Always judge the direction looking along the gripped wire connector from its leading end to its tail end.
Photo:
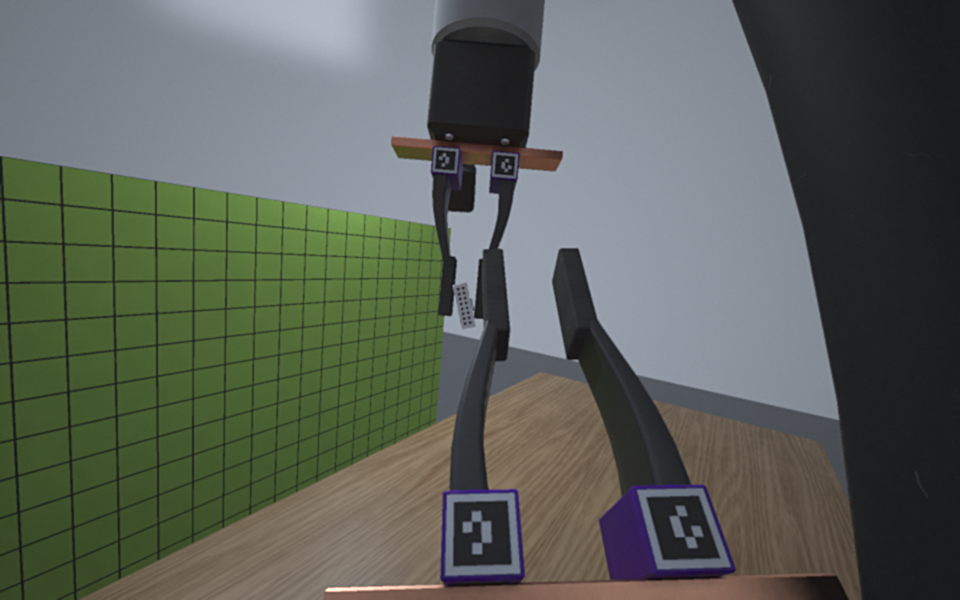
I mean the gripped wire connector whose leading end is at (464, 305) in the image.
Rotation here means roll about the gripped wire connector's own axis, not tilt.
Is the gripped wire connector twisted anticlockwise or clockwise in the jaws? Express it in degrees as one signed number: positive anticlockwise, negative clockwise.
17
